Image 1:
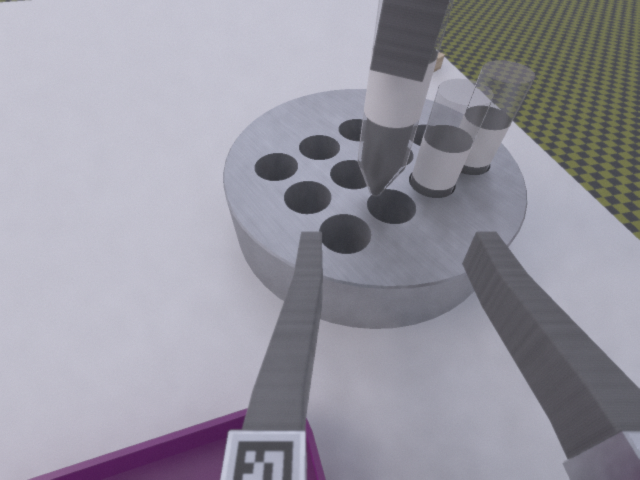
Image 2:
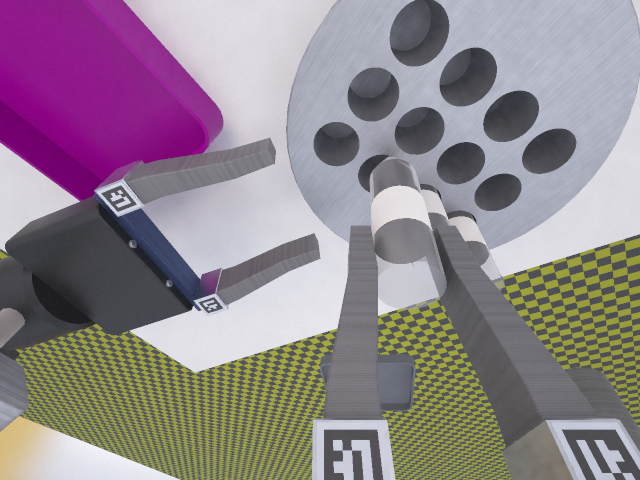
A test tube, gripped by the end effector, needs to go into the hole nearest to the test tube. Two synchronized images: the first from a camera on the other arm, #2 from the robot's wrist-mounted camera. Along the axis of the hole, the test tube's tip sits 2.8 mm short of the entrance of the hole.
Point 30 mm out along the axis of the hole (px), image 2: (383, 201)
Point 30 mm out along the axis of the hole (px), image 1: (402, 162)
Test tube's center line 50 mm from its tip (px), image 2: (397, 208)
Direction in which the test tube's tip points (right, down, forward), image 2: [0.09, -0.64, 0.76]
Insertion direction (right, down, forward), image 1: [0.00, 0.61, 0.79]
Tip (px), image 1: (375, 192)
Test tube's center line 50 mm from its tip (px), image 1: (392, 111)
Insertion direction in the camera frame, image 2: [0.08, -0.63, 0.77]
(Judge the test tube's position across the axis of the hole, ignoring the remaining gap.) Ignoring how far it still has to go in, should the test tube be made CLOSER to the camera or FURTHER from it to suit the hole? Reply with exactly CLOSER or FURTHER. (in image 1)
CLOSER
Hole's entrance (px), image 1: (391, 205)
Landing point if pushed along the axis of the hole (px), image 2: (389, 159)
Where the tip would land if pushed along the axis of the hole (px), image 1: (374, 196)
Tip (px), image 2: (389, 161)
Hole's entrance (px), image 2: (380, 175)
